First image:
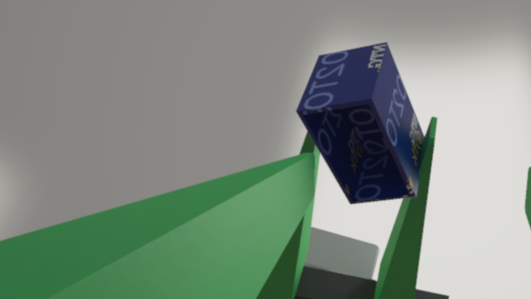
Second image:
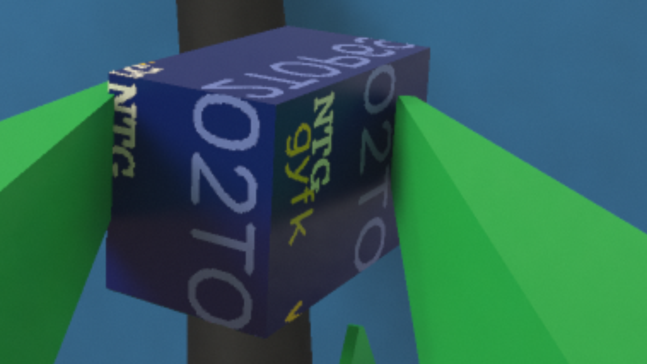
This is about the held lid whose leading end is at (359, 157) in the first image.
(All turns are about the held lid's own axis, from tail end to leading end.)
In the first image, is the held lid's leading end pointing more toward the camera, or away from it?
toward
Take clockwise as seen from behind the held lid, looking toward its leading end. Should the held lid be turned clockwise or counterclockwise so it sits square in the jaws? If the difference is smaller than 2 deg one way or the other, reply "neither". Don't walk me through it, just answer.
counterclockwise
